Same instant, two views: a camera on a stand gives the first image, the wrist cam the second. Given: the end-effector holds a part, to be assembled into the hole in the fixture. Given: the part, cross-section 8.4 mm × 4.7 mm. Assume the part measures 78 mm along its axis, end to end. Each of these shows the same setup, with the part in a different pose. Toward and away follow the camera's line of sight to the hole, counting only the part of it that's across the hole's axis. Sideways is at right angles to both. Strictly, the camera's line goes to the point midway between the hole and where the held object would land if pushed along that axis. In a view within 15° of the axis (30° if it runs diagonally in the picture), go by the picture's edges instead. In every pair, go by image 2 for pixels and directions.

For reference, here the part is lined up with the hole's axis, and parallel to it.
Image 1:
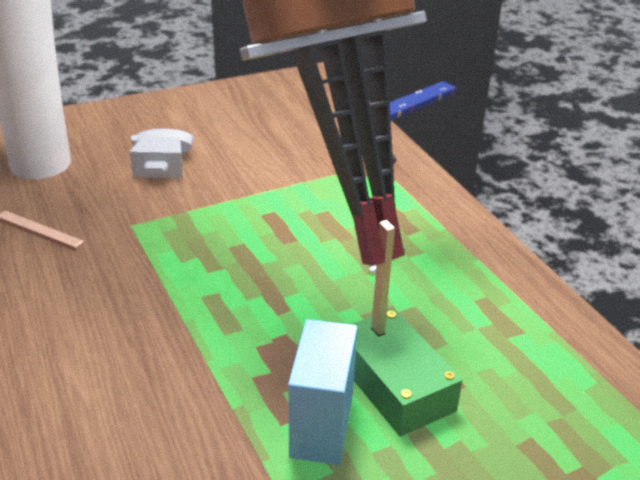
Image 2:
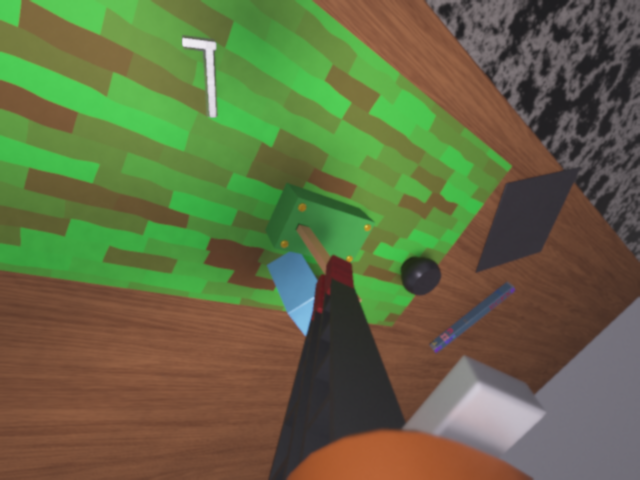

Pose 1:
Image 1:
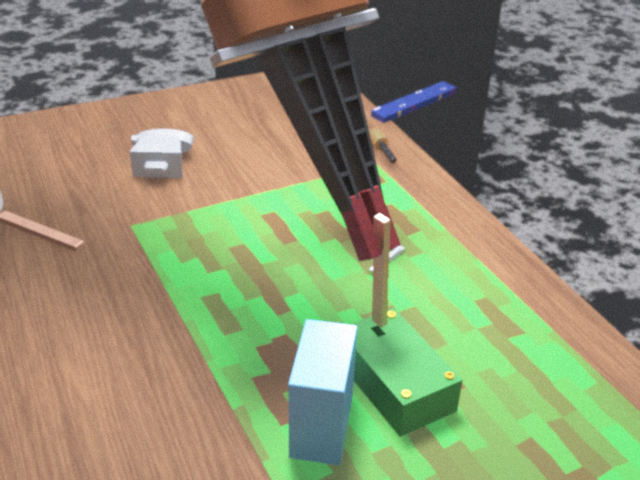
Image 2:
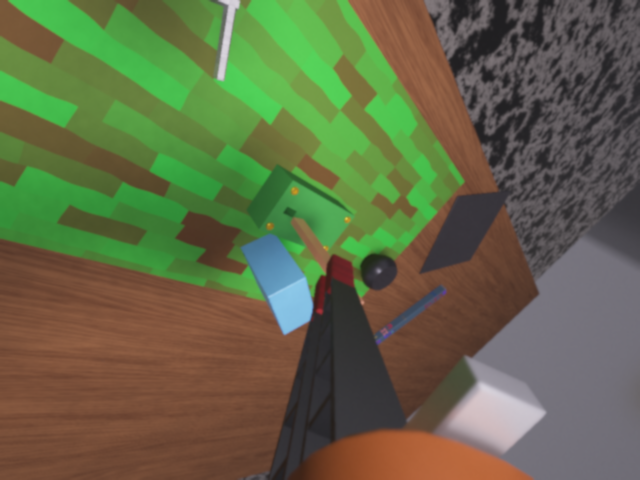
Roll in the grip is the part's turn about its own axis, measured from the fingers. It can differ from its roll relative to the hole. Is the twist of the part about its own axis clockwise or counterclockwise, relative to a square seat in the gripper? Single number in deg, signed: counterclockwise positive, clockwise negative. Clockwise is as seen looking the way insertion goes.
0
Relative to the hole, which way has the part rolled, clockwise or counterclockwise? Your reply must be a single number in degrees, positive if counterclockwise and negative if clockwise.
11
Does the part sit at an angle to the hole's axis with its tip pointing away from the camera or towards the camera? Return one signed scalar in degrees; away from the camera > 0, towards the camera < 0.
-1

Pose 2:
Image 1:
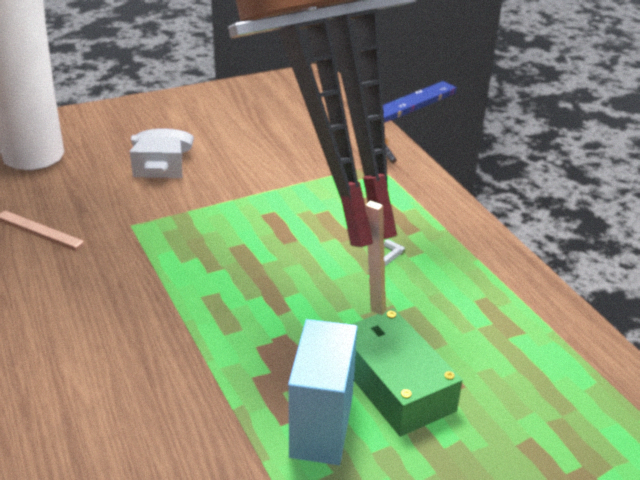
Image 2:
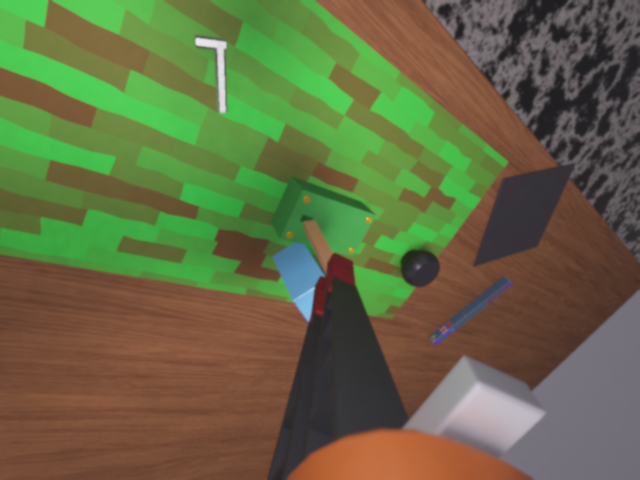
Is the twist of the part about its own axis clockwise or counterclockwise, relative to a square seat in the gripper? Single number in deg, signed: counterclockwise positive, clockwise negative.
24
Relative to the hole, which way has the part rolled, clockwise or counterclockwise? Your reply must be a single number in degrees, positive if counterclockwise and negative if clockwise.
24
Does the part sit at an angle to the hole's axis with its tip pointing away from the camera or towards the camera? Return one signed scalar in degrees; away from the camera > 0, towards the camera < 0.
-1
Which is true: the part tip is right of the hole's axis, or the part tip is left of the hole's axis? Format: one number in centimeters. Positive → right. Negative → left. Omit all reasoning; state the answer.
-0.04
